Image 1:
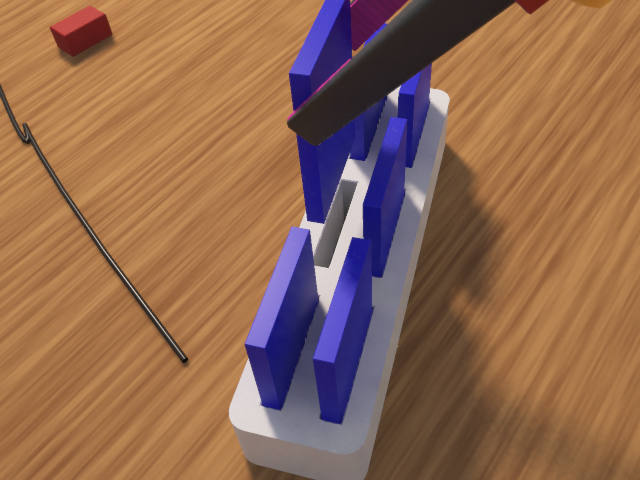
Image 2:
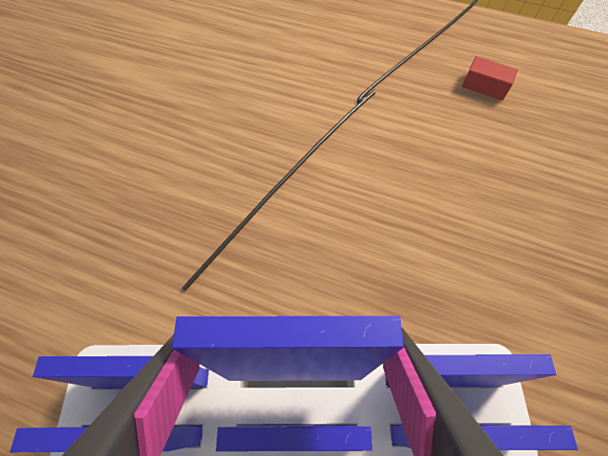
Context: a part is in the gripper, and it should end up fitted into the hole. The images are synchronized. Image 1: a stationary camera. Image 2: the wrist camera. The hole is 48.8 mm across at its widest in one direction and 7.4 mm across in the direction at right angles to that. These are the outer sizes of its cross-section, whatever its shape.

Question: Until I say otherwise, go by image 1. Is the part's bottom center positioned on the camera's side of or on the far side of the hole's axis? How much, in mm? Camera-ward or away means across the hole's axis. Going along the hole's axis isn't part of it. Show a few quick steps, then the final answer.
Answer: Bottom at (332, 177), hole at (335, 221)
Gap along the axis ≈ 26.4 mm
Pushed straight in, it lands at (335, 221)
Its miss has a component of 0.4 px towards the camera
Scale that way ≈ 1.78 px/mm
Offset = 0.4 / 1.78 = 0.2 mm
So: Camera's side, 0.2 mm
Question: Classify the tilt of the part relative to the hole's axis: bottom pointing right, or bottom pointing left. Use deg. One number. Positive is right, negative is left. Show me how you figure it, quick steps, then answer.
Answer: Bottom at (332, 177)
50 mm back along its center line: (324, 73)
If it were straight, that would be at (324, 73)
The difference has a component of 0.0 px left
At about 2.96 px/mm, that's 0.0 / 2.96 = 0.0 mm
Its rear end leans asin(0.0 / 50) = 0° that way
So: 0
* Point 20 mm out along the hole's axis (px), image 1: (333, 188)
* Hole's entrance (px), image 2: (296, 378)
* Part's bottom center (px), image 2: (294, 371)
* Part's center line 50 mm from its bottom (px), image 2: (290, 346)
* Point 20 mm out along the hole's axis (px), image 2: (295, 372)
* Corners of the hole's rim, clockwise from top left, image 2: (240, 369), (353, 368), (354, 387), (239, 387)
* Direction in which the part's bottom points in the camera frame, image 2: [0.00, 0.46, 0.89]
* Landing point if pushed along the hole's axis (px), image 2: (296, 378)
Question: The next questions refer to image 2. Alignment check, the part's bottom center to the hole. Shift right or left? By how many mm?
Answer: Right, 0.2 mm
